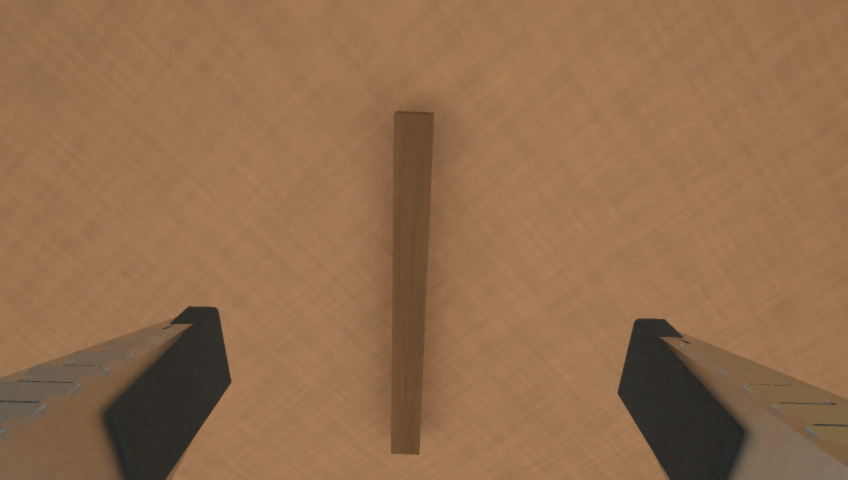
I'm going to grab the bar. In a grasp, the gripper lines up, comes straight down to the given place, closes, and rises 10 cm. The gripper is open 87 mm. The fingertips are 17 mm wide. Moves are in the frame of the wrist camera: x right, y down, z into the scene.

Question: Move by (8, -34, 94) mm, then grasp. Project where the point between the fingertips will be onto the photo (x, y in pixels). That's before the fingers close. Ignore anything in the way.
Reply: (442, 218)

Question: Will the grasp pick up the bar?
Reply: No.
